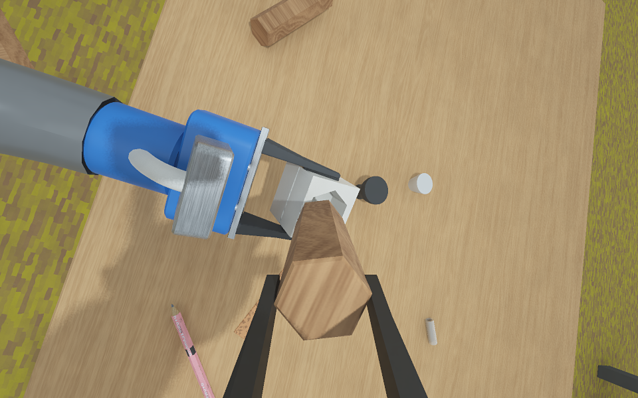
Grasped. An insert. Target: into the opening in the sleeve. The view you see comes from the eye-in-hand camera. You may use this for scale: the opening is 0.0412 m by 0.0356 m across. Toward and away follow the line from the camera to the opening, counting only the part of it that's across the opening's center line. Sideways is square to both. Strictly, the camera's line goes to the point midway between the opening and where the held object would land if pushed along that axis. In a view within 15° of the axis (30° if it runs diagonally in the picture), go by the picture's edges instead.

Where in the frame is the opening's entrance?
(326, 212)
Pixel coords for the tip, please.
(319, 220)
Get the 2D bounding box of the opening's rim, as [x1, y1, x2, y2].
[305, 191, 346, 233]
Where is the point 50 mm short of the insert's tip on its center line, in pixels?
(320, 240)
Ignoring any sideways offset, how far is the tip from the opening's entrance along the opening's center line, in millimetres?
14 mm
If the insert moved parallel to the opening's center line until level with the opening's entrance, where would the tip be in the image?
(311, 213)
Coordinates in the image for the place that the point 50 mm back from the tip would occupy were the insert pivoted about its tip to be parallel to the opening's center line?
(354, 254)
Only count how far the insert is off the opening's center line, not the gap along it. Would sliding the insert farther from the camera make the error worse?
No
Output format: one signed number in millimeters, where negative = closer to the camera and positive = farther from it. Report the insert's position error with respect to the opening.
-11
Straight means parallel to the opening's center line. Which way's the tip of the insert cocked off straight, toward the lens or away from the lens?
Away
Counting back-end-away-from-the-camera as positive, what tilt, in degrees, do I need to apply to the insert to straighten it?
28.4 degrees
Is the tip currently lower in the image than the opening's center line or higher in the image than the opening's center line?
lower
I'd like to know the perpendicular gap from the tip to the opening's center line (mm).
14 mm
